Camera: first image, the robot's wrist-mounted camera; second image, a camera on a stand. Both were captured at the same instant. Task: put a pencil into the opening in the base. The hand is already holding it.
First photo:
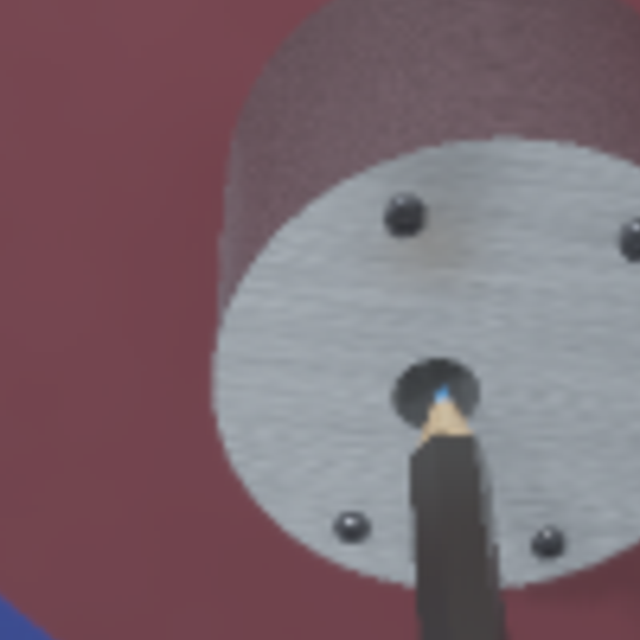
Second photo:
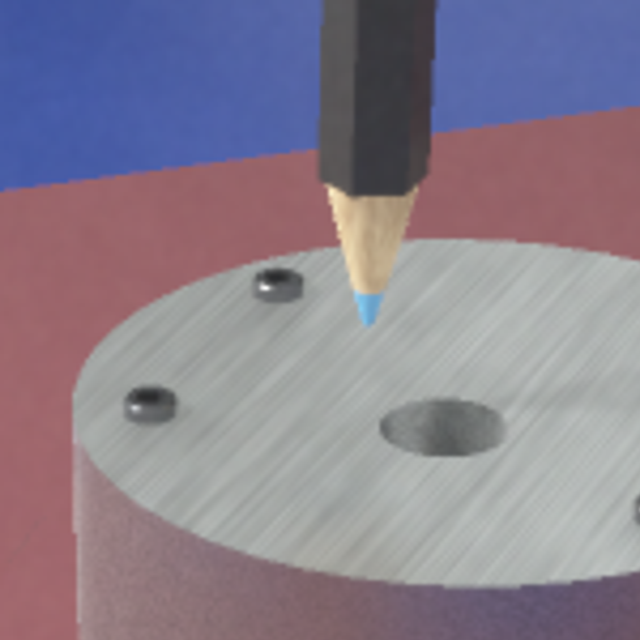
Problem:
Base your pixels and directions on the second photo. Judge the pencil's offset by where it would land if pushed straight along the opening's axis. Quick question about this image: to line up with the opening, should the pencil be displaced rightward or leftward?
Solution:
It should be displaced rightward.

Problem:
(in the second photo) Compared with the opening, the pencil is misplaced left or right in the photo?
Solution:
Left

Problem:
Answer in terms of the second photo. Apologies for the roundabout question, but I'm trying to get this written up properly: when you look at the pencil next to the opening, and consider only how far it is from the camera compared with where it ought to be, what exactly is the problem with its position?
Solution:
It's too far from the camera
